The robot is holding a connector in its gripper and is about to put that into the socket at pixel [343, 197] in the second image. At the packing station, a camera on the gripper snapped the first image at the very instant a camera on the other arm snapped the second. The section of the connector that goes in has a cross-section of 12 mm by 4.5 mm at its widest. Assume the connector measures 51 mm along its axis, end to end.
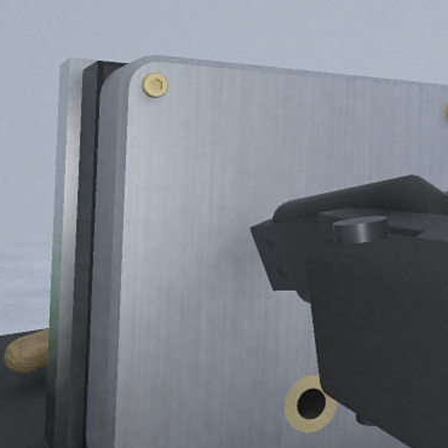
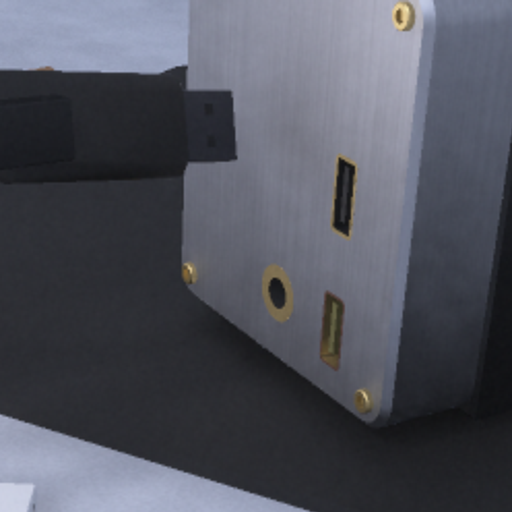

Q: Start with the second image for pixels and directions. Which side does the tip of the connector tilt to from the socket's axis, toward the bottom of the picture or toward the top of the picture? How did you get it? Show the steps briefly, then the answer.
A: Tip at [227, 126]
30 mm back along its center line: [84, 127]
If it were straight, that would be at [73, 145]
The difference has a component of 16.3 px toward the top of the picture
At about 6.27 px/mm, that's 16.3 / 6.27 = 2.6 mm
Its back end leans asin(2.6 / 30) = 5° that way, so its tip points toward the bottom of the picture
Answer: down
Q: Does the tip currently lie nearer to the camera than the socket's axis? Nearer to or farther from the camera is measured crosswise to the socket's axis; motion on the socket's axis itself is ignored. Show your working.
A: The second image: tip at [227, 126], socket at [343, 197]
The first image: tip at [271, 254], socket at [399, 270]
Let g be the gap along the axis, d the offset away from the second image's camera, and s the offset downward in the second image
s ≈ -14.5 mm
In the second image it looks 18.5 mm out along the axis: 0.83 g + 0.56 d + 0.02 s = 18.5
In the first image it looks -22.6 mm out along the axis: 0.49 g - 0.72 d + 0.49 s = -22.6
Solving: g = 5.6 mm, d = 25.3 mm
Answer: no
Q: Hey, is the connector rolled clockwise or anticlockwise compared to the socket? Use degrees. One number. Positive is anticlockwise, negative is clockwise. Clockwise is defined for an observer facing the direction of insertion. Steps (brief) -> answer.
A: Across its tip, its midline runs from [225, 91] to [230, 161]
Matched to the socket, that would run from [233, 92] to [222, 159]
So it's rolled about 21° anticlockwise
Answer: 21
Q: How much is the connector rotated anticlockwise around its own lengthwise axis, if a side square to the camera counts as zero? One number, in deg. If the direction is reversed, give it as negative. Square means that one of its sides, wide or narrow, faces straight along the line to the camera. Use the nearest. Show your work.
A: Across its tip, its midline runs from [225, 91] to [230, 161]
Square to the camera, that would run from [227, 91] to [228, 161]
So it's rolled about 5° anticlockwise
Answer: 5
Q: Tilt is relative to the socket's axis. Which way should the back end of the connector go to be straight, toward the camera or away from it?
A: Away from the camera, by 8°.
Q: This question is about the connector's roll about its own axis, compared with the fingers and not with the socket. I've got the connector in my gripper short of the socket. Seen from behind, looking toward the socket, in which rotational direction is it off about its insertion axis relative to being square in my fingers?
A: Counter-clockwise
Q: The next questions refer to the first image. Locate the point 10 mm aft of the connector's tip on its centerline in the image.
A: [298, 252]
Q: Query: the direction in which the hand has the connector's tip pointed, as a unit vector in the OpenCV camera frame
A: [-0.58, 0.13, 0.81]
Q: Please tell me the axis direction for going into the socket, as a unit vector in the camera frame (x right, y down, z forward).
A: [-0.49, 0.00, 0.87]
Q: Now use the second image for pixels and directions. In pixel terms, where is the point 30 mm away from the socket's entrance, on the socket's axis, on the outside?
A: [188, 222]
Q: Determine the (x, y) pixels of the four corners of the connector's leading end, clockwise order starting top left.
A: [217, 93], [233, 90], [238, 160], [222, 162]
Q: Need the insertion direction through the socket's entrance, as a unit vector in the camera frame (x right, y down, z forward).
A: [0.82, -0.24, 0.52]
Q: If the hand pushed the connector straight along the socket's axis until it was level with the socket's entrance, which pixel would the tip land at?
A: [254, 123]
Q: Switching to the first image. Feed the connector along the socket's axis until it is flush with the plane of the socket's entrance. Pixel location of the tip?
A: [260, 252]
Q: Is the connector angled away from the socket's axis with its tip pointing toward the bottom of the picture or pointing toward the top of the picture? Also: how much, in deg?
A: 9° down
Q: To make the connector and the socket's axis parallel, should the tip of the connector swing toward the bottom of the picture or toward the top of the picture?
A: up
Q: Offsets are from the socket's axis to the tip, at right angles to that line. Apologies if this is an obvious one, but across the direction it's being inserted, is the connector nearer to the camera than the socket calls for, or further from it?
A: nearer
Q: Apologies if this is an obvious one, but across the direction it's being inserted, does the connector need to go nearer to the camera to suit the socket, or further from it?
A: further
